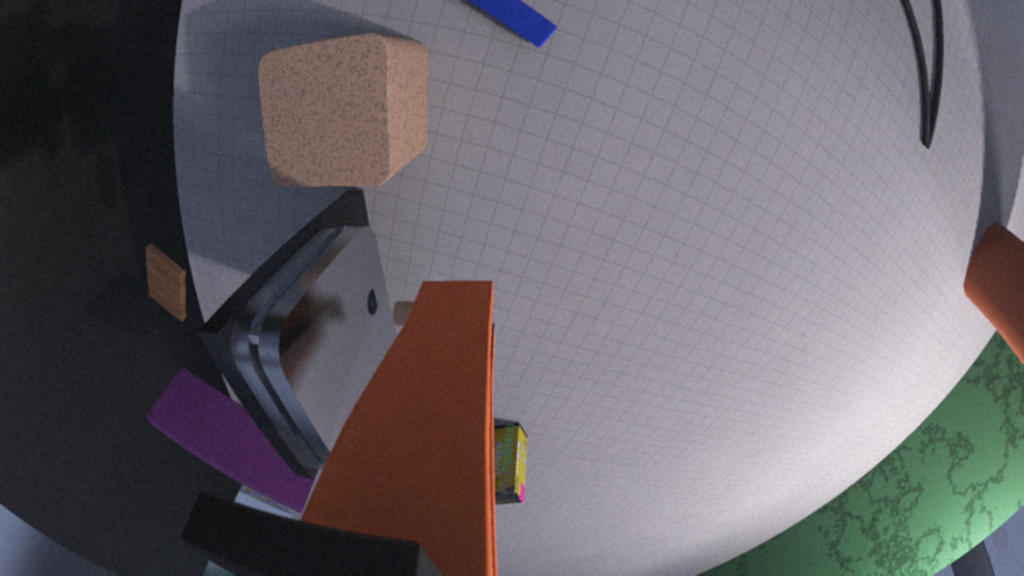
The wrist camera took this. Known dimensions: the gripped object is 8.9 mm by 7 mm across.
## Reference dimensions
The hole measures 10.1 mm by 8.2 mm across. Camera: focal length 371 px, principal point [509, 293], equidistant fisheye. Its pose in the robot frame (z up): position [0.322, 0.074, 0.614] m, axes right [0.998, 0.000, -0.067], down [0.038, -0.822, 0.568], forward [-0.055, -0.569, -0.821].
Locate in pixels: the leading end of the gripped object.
[397, 313]
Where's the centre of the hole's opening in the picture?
[372, 302]
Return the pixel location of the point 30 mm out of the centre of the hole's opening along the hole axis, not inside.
[450, 305]
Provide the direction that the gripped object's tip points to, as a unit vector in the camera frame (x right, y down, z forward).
[-1.00, -0.04, 0.05]
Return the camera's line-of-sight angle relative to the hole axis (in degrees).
66
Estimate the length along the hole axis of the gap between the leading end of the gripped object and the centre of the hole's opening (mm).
11.8
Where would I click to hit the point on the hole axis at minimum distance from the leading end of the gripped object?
[401, 303]
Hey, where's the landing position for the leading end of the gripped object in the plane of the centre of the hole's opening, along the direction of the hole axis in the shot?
[367, 311]
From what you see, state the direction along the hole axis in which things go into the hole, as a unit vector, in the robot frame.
[-1.00, 0.00, 0.00]
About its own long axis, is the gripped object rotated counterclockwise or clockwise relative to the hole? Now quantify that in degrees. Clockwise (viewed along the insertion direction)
0°
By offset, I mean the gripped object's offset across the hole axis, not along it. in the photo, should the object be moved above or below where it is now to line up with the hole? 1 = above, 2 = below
1
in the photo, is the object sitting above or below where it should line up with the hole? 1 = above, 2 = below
2
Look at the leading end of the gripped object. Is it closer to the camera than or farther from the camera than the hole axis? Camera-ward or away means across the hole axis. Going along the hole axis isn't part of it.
closer
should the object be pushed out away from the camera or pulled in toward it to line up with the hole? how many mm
pushed out away from the camera, 4.4 mm
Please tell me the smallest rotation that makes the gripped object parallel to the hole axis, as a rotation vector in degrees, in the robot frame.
[0, 0, 0]
